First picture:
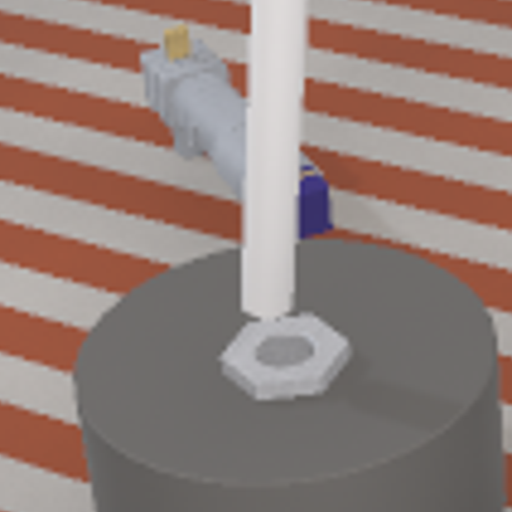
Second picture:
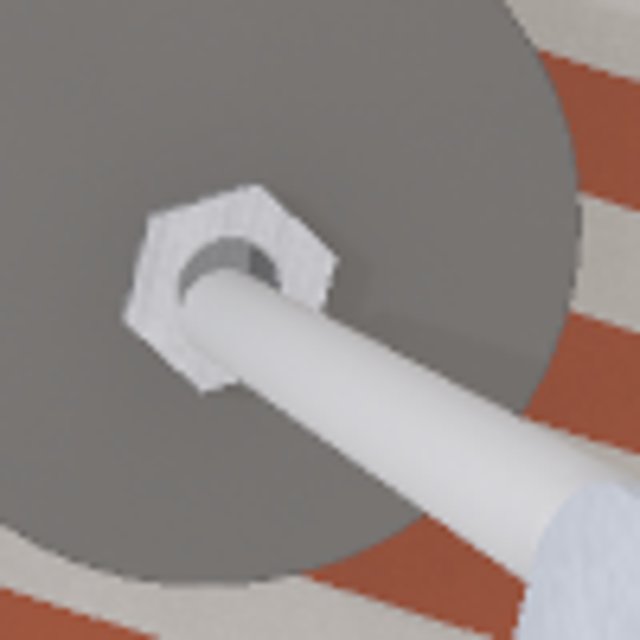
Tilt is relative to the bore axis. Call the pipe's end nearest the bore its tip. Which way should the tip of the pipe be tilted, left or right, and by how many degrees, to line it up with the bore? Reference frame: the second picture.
Right, 8 degrees

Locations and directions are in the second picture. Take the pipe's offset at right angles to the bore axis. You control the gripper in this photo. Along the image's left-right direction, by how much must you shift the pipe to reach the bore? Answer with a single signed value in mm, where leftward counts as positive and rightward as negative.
-1.4 mm
